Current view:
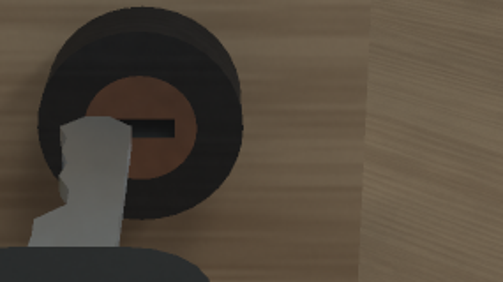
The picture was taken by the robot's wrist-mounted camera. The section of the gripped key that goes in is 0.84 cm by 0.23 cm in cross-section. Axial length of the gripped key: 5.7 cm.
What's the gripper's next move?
Move the gripped key 5 mm right and 4 mm farther from the camera. Then guide it straight in.
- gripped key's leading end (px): (97, 124)
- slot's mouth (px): (140, 128)
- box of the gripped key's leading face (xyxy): [86, 115, 108, 133]
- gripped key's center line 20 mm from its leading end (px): (81, 206)
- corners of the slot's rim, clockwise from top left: (105, 118), (174, 118), (174, 137), (106, 137)
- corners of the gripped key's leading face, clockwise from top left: (86, 115), (108, 115), (108, 133), (87, 133)
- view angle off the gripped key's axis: 24.9°
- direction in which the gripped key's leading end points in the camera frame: [0.00, -0.32, 0.95]
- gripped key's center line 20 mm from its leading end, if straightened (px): (81, 205)
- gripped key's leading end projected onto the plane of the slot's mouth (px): (104, 92)
